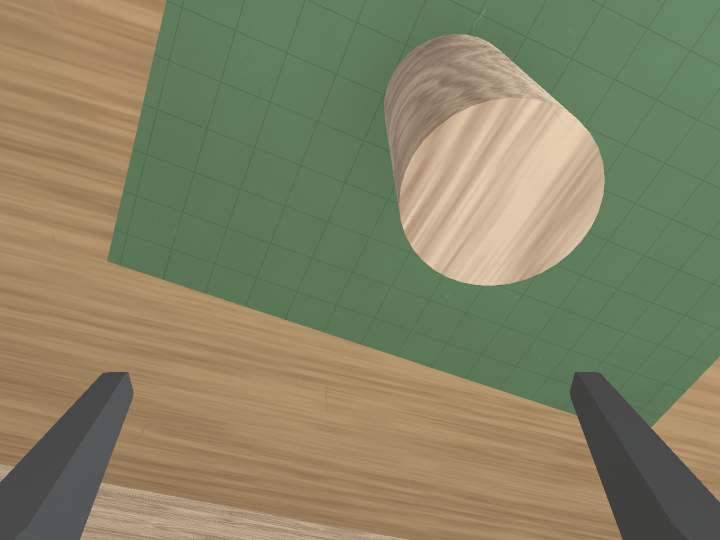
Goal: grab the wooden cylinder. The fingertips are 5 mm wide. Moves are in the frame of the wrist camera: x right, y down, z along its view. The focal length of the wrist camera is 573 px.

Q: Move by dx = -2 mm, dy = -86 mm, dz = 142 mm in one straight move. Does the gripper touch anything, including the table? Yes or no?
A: Yes

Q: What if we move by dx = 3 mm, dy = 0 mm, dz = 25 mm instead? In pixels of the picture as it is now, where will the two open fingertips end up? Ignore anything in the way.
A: [202, 355] and [538, 355]

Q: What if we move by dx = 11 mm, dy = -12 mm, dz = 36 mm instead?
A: [255, 290] and [559, 290]

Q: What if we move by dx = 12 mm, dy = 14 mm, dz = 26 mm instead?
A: [251, 428] and [583, 427]
